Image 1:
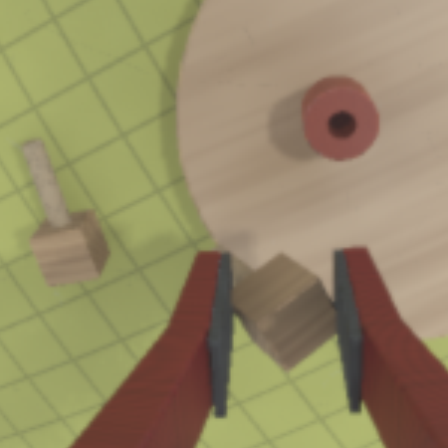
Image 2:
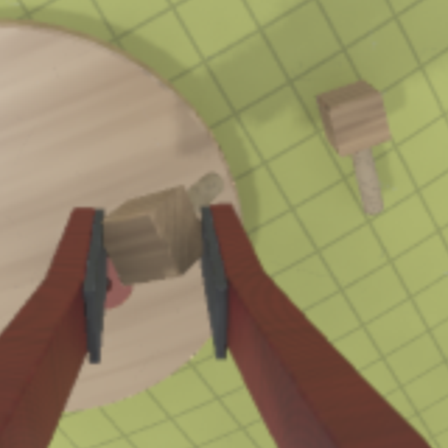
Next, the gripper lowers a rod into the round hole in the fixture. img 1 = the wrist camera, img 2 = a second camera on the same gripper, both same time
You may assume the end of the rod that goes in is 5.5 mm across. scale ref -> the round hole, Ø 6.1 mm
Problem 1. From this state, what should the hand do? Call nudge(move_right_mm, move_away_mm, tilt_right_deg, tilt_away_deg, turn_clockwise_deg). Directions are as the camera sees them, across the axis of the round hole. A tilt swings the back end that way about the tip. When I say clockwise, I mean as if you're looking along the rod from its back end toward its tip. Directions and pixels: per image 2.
nudge(-27.2, 28.0, 29, -1, 0)
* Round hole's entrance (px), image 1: (341, 125)
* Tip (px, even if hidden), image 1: (216, 257)
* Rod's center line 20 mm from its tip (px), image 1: (261, 294)
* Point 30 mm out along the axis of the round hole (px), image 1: (358, 171)
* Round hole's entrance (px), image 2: (99, 284)
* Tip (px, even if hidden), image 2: (214, 182)
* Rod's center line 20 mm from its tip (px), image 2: (173, 218)
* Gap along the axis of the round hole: 3.2 mm
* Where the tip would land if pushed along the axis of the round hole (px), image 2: (212, 177)
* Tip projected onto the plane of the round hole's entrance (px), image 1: (217, 251)
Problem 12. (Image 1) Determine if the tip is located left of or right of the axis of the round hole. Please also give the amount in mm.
26.9 mm left
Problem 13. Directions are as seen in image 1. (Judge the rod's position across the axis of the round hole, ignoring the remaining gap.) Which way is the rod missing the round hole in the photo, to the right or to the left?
It's missing it to the left.
